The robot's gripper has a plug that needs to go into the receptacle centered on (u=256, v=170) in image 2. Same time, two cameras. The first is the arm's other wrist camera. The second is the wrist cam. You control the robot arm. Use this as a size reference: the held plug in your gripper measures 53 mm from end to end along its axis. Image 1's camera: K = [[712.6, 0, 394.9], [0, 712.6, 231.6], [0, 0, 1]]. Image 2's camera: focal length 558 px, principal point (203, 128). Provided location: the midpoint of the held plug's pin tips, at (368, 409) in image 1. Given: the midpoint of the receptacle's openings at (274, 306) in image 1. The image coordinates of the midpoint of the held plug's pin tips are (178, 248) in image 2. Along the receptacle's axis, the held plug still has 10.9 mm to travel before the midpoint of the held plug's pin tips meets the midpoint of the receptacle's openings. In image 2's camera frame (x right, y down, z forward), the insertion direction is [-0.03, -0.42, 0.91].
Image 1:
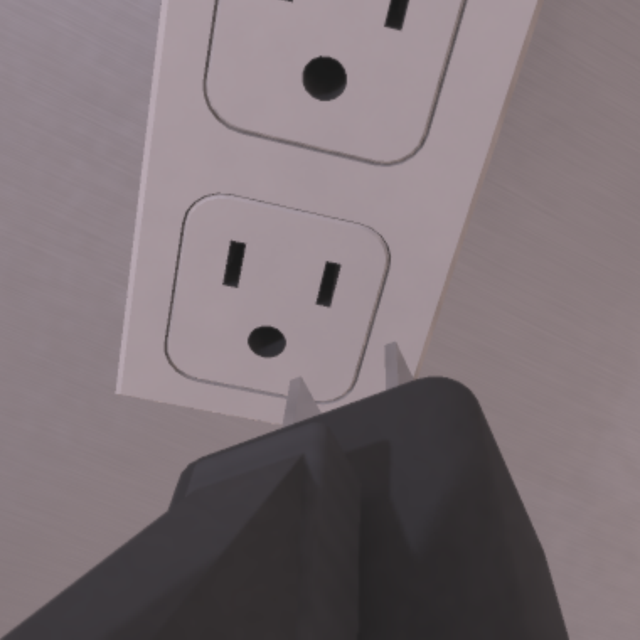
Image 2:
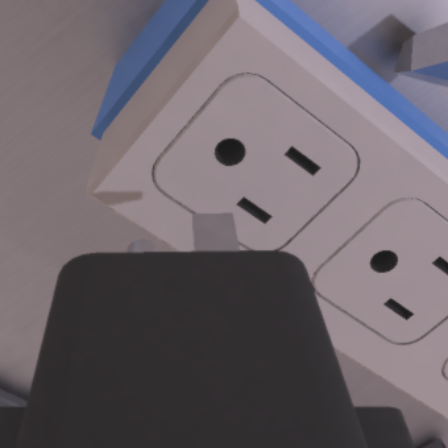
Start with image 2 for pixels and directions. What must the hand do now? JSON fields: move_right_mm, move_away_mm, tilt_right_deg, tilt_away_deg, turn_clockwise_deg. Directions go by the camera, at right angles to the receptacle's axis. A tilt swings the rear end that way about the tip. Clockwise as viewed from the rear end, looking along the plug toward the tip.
{"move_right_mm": 14.1, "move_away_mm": -6.7, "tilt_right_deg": -2, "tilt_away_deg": -2, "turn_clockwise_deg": 37}
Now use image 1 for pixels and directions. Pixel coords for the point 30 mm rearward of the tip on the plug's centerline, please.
(368, 615)
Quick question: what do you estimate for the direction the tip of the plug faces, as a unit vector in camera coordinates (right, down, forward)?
[-0.03, -0.38, 0.92]
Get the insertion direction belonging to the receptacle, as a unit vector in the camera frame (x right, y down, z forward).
[-0.02, -0.42, 0.91]
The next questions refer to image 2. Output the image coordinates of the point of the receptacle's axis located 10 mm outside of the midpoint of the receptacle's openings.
(263, 201)
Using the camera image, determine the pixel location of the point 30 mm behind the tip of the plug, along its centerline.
(185, 418)
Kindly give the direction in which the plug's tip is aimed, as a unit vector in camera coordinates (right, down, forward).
[-0.07, -0.45, 0.89]
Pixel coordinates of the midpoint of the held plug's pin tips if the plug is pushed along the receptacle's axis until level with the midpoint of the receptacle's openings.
(179, 211)
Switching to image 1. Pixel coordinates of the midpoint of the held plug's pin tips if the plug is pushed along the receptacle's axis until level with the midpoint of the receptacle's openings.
(369, 360)
